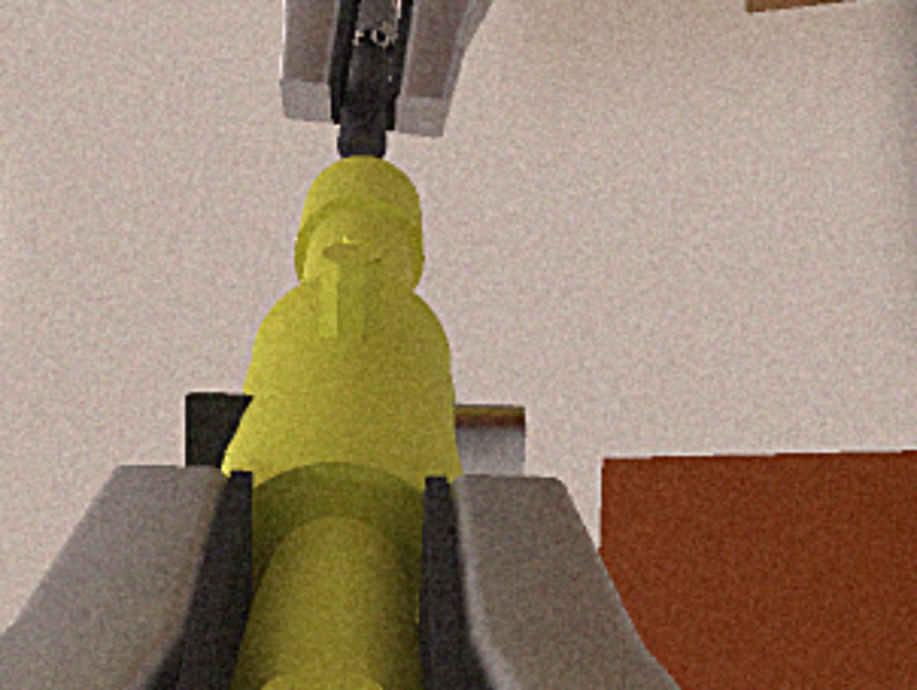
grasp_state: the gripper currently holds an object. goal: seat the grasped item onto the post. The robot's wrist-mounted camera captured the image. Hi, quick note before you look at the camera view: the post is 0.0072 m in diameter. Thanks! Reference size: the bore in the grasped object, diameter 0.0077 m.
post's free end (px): [361, 146]
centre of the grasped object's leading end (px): [362, 211]
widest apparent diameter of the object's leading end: 117 px
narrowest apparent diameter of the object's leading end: 111 px
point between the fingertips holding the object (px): [336, 580]
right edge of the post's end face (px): [377, 148]
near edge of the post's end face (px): [363, 132]
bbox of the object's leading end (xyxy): [304, 155, 420, 266]
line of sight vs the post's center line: 15°
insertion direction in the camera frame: [-0.01, -0.21, 0.98]
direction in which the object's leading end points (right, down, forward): [-0.01, -0.21, 0.98]
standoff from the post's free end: 0.0235 m
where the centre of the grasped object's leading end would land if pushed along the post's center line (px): [366, 158]
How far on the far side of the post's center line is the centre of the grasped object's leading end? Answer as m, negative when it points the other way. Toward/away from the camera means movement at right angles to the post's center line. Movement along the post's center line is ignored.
0.0017
